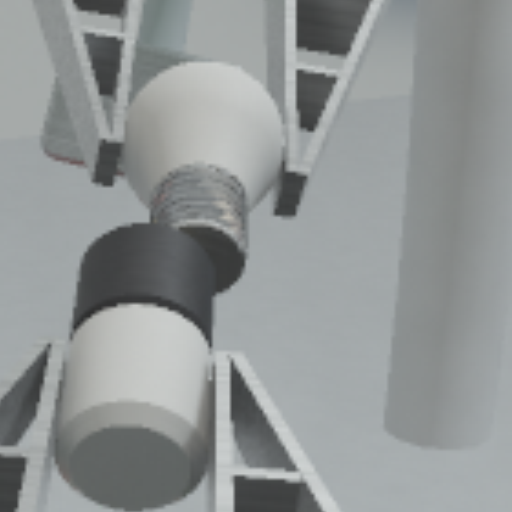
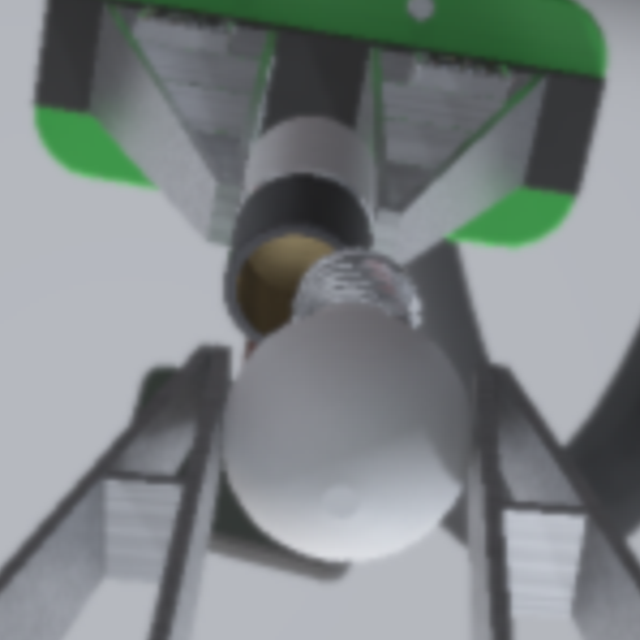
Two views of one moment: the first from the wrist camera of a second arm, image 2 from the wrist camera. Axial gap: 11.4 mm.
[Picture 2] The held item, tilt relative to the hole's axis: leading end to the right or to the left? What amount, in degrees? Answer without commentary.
0°
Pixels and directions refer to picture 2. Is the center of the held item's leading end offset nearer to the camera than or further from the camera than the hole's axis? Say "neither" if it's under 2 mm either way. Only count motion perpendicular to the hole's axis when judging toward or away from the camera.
Nearer
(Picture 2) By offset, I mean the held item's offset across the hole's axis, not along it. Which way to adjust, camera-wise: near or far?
Far.
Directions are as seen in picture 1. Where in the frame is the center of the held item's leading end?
(196, 262)
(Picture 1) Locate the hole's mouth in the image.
(146, 276)
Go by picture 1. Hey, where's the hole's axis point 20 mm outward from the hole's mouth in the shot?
(154, 189)
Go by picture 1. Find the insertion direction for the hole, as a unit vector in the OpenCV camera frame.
[-0.12, 0.69, -0.72]
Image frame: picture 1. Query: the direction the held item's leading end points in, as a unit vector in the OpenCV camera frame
[-0.11, 0.68, -0.72]
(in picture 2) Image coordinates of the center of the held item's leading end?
(356, 302)
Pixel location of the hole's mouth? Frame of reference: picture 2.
(295, 291)
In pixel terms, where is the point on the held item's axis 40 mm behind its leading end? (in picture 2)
(342, 491)
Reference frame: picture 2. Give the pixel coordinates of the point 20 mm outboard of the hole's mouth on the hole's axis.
(285, 372)
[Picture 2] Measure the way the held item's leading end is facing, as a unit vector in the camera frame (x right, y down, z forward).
[0.14, -0.53, 0.84]
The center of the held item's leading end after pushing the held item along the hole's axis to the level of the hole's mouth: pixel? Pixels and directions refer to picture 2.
(359, 258)
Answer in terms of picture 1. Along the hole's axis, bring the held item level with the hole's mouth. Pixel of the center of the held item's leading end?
(193, 314)
